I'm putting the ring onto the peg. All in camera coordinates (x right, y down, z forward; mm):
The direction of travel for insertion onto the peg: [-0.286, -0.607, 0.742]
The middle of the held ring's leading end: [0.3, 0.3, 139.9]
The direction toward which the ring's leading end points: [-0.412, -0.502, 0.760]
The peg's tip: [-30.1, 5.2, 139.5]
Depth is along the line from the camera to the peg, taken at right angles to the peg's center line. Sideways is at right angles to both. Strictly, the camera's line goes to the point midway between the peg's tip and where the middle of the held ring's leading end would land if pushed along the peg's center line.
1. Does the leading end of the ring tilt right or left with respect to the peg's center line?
left
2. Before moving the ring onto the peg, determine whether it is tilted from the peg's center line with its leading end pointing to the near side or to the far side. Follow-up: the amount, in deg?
4° to the far side
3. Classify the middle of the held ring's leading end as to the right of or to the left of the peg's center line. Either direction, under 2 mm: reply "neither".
right
